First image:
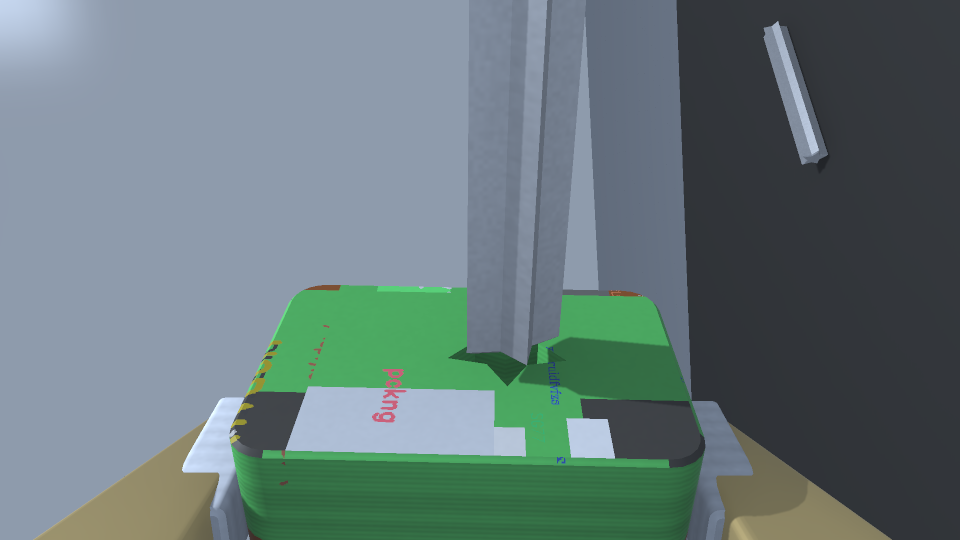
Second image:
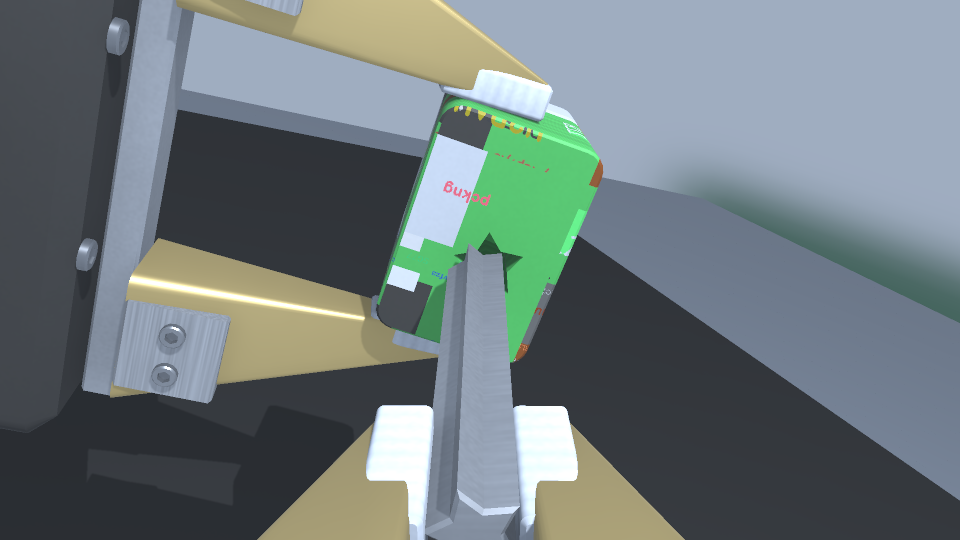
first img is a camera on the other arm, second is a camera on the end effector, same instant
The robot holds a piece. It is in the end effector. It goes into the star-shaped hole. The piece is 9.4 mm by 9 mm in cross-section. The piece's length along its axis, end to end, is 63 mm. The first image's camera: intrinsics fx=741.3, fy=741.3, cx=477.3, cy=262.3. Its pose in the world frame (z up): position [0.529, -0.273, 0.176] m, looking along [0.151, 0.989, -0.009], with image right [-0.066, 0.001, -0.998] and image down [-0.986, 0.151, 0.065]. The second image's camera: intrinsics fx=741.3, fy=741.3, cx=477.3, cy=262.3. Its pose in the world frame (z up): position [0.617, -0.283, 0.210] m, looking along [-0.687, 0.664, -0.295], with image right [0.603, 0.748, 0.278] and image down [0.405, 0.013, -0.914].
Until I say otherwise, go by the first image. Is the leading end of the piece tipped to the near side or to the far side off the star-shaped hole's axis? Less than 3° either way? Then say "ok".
ok
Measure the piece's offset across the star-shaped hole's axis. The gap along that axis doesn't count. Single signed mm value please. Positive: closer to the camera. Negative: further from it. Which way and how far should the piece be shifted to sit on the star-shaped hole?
-1.9
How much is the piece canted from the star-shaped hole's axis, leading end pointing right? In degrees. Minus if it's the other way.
0
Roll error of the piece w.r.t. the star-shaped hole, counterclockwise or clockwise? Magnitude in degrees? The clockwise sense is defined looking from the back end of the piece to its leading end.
19° counterclockwise
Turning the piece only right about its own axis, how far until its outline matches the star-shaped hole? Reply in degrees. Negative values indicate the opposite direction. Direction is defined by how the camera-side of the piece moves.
-19
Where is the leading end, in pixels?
(508, 338)
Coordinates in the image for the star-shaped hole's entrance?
(506, 348)
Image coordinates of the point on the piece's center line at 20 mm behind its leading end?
(515, 144)
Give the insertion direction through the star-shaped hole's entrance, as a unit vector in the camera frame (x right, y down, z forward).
[-0.01, 0.88, 0.48]
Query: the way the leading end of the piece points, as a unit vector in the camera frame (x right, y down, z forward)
[-0.01, 0.87, 0.49]
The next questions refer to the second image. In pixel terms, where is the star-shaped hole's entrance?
(488, 266)
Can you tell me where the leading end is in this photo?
(477, 268)
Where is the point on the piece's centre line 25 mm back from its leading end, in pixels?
(476, 337)
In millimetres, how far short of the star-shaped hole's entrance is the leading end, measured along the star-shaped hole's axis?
2.4 mm
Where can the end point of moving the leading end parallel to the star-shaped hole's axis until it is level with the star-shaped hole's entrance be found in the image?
(477, 263)
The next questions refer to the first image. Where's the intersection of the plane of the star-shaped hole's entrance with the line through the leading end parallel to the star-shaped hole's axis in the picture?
(507, 359)
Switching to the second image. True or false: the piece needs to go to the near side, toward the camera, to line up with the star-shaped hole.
False
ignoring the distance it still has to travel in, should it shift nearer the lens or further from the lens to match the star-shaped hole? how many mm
further from the lens, 0.7 mm
